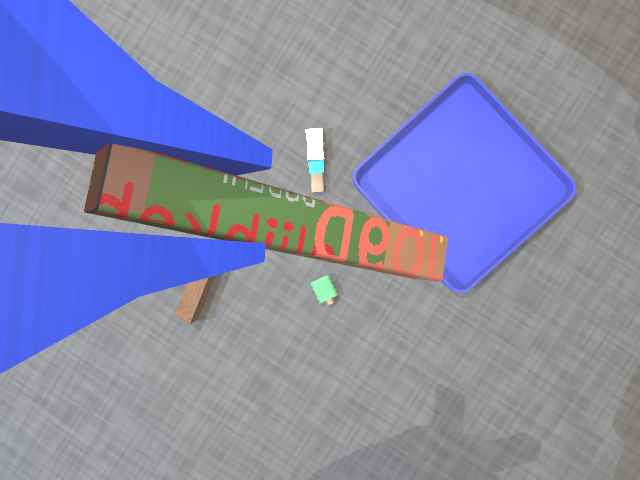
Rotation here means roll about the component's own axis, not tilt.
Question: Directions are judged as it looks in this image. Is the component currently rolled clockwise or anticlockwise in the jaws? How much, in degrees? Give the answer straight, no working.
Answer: 0 degrees
